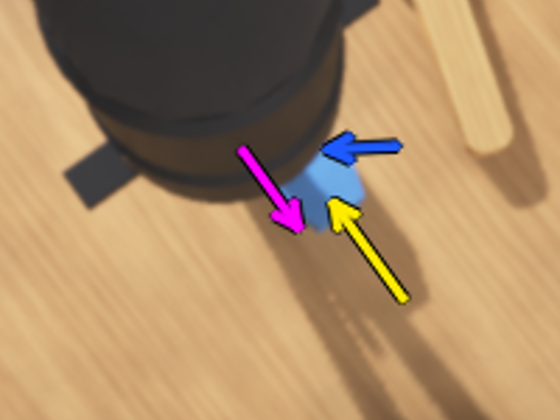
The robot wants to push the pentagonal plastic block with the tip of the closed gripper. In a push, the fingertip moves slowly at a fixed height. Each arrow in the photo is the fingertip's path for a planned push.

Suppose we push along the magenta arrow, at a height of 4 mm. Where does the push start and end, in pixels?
From (242, 150) to (298, 227)

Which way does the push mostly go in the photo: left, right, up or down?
down

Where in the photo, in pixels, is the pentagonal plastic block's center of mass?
(319, 185)

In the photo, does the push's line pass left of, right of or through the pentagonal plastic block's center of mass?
Left of it

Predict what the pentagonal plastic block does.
It slides, and turns counterclockwise by about 30° (seen from above).
